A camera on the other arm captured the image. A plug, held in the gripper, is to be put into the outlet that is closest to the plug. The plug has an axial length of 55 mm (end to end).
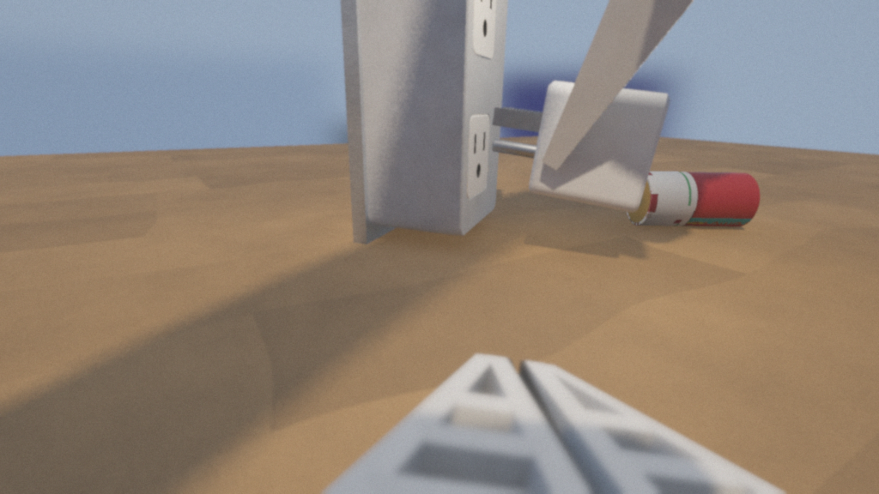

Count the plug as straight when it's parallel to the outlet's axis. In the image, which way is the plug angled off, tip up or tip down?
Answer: Tip up
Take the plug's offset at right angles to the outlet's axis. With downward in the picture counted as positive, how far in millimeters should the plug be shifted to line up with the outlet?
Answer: +10 mm
